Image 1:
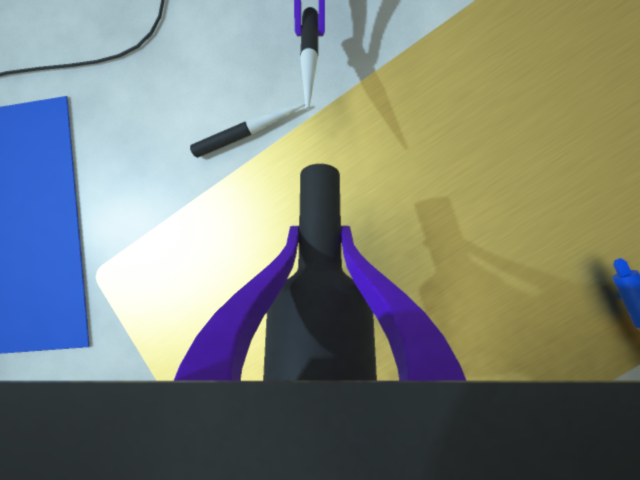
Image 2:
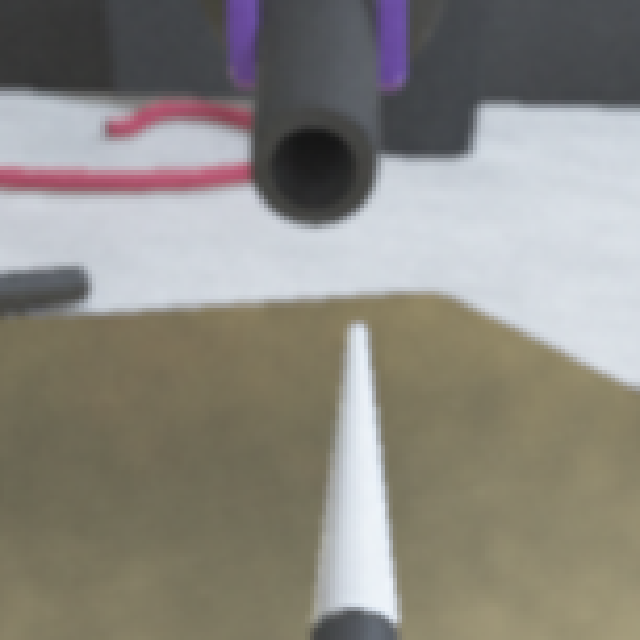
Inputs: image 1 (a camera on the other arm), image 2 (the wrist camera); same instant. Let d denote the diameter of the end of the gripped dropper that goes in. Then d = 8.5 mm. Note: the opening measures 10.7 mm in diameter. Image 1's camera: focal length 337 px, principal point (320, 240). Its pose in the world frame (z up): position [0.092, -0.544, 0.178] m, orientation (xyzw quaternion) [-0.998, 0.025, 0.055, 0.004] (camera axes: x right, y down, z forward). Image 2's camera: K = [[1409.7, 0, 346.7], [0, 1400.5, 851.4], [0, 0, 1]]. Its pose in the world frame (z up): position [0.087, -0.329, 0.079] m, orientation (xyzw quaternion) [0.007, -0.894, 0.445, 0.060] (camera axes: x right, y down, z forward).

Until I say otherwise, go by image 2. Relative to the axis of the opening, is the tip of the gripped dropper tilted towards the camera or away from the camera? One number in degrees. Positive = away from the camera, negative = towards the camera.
-10
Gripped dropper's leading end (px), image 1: (307, 108)
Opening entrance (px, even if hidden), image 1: (320, 173)
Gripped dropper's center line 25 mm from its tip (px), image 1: (308, 73)
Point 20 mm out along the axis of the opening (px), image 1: (320, 132)
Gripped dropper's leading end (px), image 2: (356, 330)
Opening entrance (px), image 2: (313, 169)
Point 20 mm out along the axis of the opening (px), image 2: (310, 268)
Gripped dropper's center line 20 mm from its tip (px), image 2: (355, 480)
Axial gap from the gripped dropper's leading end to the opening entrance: 32.1 mm
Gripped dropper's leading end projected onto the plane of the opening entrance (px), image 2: (358, 164)
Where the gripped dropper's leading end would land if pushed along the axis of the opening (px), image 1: (306, 173)
